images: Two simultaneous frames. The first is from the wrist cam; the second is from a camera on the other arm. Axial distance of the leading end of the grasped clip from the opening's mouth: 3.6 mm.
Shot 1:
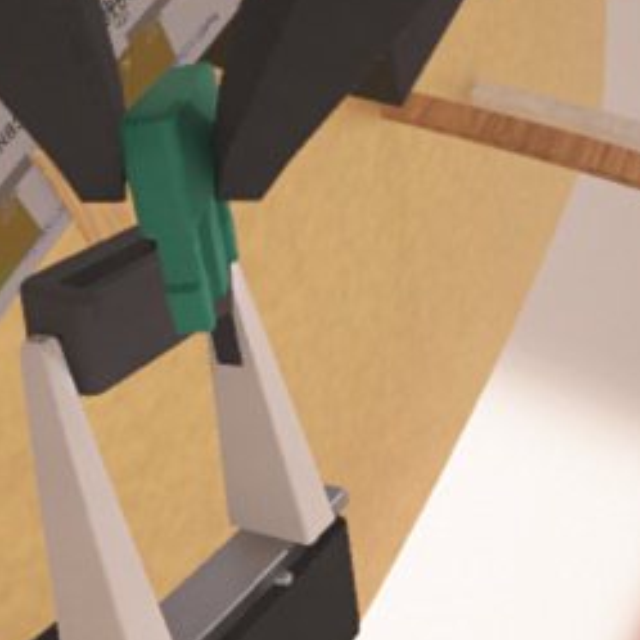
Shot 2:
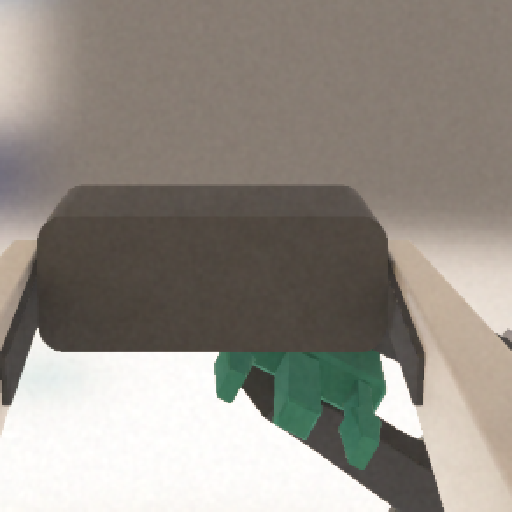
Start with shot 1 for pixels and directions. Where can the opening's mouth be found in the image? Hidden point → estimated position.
(124, 257)

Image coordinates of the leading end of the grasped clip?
(210, 291)

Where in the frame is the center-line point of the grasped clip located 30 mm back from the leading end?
(177, 130)

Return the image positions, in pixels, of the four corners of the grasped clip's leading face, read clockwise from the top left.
(208, 258), (239, 255), (212, 332), (176, 334)

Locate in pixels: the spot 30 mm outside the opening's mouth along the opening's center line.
(110, 117)

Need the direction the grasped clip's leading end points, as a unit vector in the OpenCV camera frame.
[0.20, 0.86, 0.46]

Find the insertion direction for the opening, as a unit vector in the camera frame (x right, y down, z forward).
[0.07, 0.88, 0.46]

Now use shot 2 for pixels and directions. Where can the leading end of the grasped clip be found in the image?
(297, 419)

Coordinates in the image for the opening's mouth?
(237, 255)

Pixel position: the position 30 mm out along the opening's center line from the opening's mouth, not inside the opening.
(233, 209)

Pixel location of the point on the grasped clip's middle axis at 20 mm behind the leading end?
(297, 361)

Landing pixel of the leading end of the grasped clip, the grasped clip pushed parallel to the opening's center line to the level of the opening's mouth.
(299, 430)

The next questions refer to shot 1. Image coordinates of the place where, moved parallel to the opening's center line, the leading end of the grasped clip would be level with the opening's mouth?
(211, 310)

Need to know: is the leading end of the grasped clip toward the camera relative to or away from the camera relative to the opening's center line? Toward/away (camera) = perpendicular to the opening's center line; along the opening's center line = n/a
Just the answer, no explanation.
toward

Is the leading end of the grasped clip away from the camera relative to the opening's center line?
no

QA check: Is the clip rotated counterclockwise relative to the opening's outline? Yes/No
Yes

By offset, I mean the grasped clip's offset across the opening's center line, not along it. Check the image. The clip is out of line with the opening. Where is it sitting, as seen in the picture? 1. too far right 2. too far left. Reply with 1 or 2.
1

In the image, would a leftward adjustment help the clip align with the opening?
Yes

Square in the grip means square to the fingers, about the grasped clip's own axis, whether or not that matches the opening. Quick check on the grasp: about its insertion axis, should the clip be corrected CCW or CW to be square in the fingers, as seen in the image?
CCW

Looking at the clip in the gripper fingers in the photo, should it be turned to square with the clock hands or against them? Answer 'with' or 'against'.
against

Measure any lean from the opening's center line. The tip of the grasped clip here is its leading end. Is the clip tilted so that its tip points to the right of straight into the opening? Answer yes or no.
yes

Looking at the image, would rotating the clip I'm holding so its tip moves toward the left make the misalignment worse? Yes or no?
No
